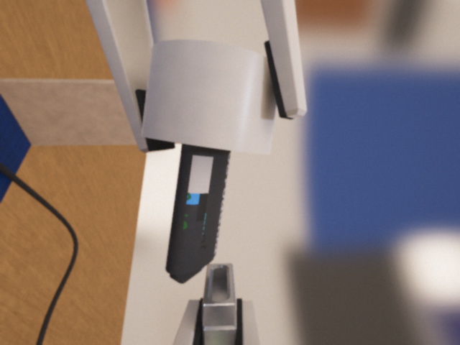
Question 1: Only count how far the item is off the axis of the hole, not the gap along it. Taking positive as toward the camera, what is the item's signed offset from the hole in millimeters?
-2.3 mm
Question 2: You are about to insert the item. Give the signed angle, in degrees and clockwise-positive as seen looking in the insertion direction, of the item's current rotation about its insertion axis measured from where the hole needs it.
+24.6°
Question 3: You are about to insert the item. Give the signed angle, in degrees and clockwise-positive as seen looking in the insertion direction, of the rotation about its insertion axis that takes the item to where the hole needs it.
-24.6°
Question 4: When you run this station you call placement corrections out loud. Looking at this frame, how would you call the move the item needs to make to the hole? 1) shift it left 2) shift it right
2
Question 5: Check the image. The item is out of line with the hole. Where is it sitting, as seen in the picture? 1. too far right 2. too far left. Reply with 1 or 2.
2
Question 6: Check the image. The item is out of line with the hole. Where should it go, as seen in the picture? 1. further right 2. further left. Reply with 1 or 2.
1
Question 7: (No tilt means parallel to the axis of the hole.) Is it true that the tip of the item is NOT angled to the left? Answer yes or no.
no
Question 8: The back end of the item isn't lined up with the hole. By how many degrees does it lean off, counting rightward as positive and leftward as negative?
+9.0°
